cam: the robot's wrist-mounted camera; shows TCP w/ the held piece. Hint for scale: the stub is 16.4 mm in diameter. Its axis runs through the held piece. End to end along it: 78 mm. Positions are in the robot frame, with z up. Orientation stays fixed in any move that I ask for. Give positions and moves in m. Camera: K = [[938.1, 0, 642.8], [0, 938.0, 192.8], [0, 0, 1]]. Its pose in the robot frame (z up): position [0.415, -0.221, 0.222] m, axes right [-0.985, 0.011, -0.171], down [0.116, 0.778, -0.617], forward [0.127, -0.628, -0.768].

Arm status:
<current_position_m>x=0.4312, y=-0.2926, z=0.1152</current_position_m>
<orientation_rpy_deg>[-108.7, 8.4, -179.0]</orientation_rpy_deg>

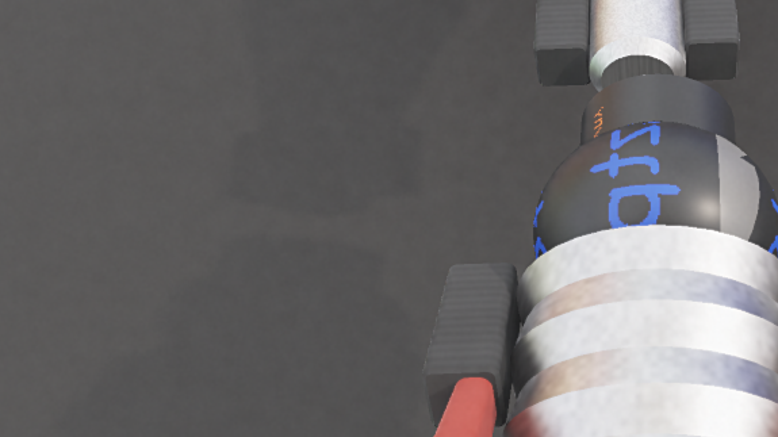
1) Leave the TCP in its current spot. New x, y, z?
x=0.4312, y=-0.2926, z=0.1152

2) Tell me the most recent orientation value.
[-108.7, 8.4, -179.0]

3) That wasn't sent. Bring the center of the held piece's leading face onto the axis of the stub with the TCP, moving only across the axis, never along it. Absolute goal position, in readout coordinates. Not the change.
x=0.4347, y=-0.2927, z=0.1123
